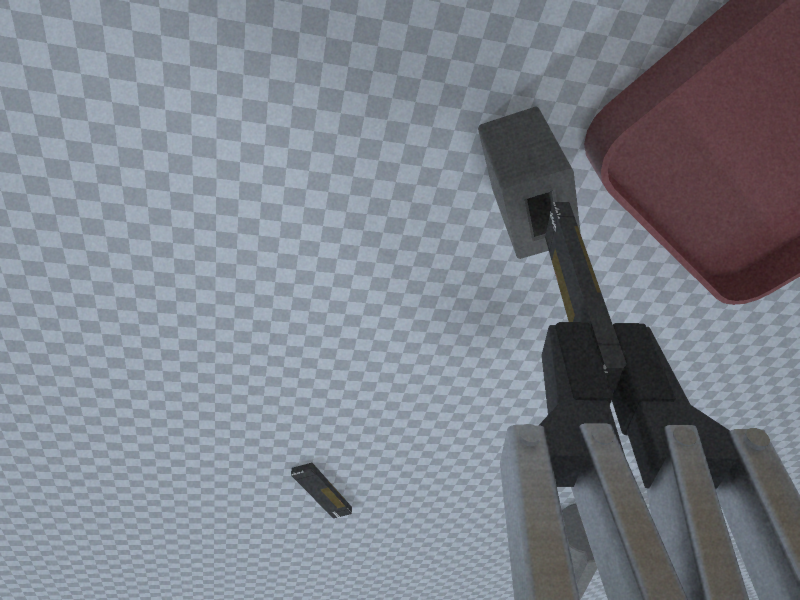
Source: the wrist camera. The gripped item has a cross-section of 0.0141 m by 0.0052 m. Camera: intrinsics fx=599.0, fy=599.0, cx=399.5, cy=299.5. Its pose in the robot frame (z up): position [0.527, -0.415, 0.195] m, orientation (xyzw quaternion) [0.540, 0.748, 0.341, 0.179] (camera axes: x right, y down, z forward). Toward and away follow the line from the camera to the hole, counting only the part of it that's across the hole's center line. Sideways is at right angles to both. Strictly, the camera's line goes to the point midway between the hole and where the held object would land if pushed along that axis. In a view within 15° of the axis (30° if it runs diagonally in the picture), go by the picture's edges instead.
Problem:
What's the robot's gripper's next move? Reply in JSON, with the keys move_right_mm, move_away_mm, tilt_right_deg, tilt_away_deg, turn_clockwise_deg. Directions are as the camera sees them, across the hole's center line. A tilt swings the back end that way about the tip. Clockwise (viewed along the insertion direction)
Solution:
{"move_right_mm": -3.4, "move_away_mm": 0.2, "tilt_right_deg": 4, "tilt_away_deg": 4, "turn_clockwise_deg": -18}

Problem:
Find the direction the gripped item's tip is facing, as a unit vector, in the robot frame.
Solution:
[-0.01, 0.11, -0.99]

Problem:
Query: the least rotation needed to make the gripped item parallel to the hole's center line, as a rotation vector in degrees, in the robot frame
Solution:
[-6, -1, 0]

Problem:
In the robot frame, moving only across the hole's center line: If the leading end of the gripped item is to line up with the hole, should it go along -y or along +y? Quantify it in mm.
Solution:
-y, 2.1 mm

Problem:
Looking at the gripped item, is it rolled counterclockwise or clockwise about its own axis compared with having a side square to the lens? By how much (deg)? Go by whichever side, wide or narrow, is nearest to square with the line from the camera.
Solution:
clockwise, 24°
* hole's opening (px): (543, 216)
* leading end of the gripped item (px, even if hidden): (556, 218)
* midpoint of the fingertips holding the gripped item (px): (594, 342)
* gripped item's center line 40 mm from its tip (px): (583, 304)
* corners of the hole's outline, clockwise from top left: (527, 200), (552, 192), (558, 231), (534, 238)
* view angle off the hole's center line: 42°
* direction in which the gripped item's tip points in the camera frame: [0.01, -0.69, 0.73]
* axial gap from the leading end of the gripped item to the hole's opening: 4.0 mm
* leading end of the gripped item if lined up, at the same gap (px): (546, 223)
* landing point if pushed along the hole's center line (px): (553, 211)
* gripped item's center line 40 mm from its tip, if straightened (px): (597, 306)
